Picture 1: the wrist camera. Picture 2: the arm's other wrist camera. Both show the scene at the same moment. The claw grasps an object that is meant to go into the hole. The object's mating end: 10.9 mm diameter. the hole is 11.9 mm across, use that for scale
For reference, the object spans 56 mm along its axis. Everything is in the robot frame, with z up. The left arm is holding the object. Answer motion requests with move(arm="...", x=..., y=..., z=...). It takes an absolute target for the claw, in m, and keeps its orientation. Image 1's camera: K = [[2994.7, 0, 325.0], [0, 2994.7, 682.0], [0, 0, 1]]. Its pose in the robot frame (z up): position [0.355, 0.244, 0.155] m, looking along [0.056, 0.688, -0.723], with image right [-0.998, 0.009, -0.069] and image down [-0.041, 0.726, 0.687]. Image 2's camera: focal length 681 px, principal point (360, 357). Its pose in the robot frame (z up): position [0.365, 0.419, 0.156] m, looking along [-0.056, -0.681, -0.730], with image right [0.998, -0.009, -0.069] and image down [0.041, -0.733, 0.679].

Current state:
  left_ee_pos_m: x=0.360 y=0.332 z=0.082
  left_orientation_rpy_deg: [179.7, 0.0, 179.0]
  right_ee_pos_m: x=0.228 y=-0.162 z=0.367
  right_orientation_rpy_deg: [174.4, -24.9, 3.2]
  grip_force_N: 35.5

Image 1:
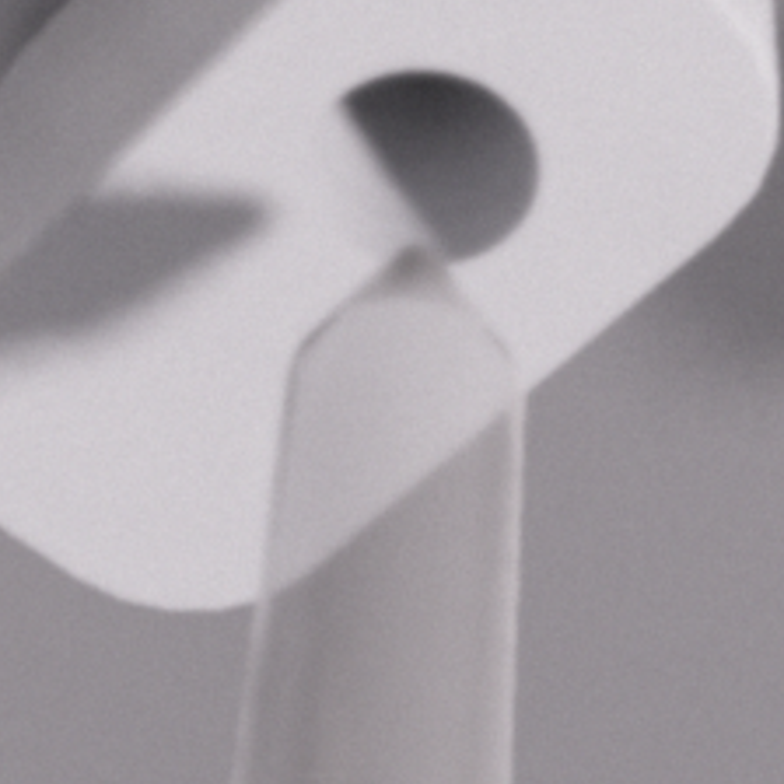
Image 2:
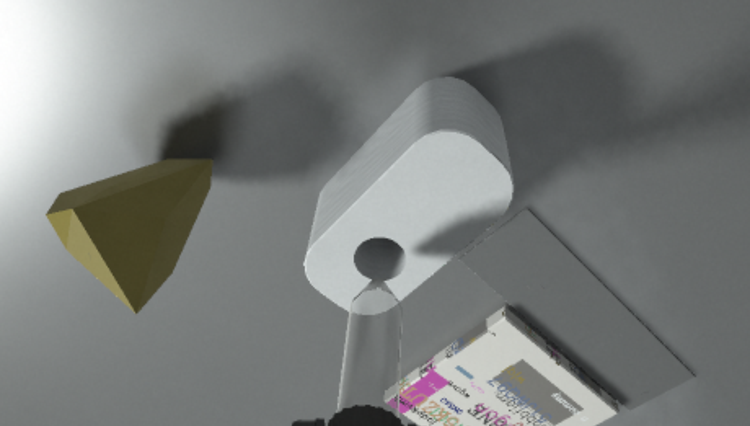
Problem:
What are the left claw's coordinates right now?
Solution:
x=0.360 y=0.332 z=0.082

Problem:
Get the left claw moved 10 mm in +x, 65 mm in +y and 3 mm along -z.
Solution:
move(arm="left", x=0.370, y=0.397, z=0.079)
